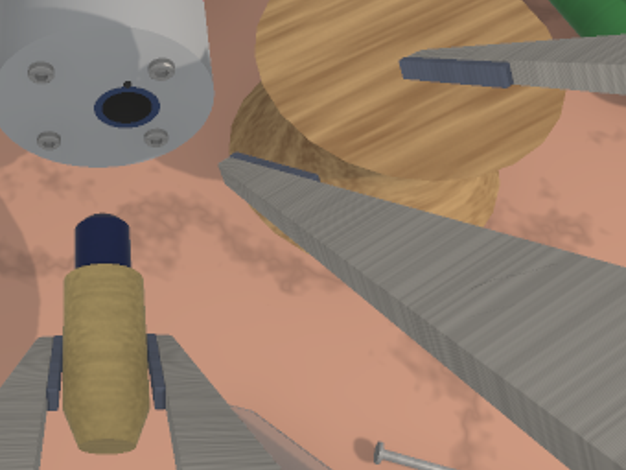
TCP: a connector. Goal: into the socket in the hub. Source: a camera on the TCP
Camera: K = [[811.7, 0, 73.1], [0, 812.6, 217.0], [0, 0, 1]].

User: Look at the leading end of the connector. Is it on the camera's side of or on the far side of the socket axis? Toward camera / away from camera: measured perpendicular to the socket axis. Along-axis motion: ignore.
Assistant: Camera's side
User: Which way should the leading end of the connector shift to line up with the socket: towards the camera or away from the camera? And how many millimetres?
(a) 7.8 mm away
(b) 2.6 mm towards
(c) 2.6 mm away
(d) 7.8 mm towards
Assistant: c
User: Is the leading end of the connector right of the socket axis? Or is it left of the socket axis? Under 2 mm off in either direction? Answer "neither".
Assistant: Left
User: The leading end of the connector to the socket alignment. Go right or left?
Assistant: Right
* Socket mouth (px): [126, 108]
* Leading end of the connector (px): [102, 223]
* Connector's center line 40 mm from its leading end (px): [106, 406]
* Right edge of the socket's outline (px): [152, 106]
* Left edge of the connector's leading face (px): [83, 223]
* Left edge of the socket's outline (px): [101, 109]
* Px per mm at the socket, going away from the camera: 2.7
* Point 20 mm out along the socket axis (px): [130, 178]
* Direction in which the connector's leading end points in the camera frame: [0.00, -0.86, 0.51]
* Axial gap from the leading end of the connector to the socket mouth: 32.7 mm
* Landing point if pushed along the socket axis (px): [99, 102]
